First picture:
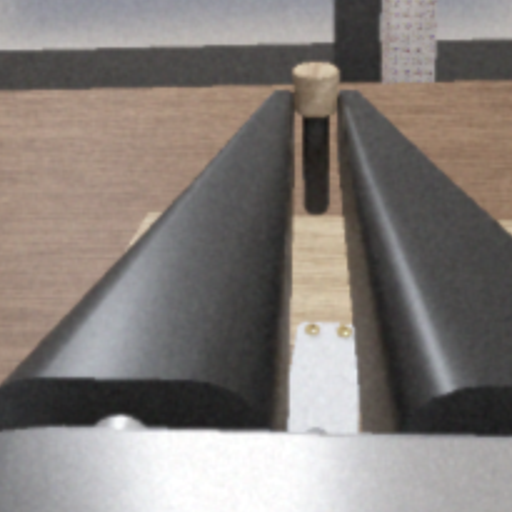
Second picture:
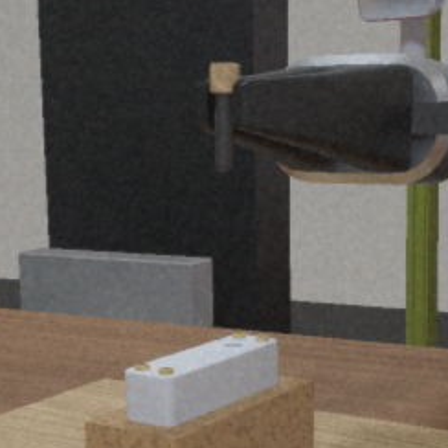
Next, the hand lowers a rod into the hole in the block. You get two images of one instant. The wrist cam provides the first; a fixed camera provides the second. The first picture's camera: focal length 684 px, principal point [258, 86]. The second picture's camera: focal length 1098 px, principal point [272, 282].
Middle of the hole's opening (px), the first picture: [316, 436]
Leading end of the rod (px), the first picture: [316, 214]
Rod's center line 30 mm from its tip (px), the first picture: [315, 106]
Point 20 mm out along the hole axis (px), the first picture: [315, 376]
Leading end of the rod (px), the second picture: [223, 172]
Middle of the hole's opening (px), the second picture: [233, 345]
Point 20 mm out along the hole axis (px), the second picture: [232, 294]
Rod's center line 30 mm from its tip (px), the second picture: [224, 90]
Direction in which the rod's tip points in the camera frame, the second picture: [-0.02, 0.99, 0.11]
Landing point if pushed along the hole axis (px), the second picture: [227, 347]
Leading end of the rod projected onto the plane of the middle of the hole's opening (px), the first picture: [318, 426]
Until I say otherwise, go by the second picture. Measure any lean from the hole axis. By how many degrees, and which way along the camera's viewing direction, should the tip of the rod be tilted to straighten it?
3° away from the camera
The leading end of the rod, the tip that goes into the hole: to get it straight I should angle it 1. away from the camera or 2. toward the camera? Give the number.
1
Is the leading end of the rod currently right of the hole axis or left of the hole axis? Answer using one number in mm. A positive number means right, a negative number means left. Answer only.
-2.4
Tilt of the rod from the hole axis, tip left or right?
Left
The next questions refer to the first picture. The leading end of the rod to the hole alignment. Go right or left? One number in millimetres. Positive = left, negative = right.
0.6
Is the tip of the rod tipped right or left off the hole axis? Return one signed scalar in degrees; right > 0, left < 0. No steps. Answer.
0
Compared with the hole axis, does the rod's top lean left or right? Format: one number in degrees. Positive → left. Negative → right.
0
